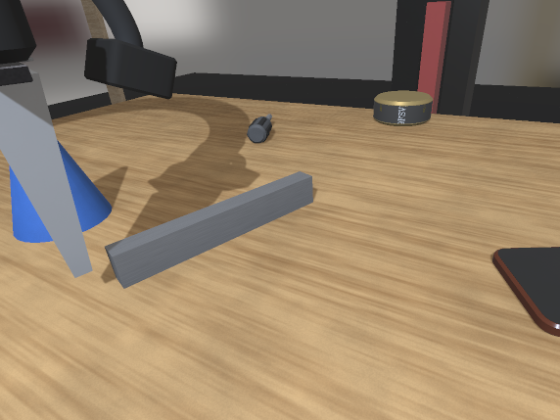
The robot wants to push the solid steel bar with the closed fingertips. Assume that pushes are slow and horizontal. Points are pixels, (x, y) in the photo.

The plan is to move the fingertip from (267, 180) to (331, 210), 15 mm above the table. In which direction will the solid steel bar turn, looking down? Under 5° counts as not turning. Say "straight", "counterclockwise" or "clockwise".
clockwise

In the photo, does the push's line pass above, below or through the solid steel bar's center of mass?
Above it

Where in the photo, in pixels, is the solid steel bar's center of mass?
(226, 220)
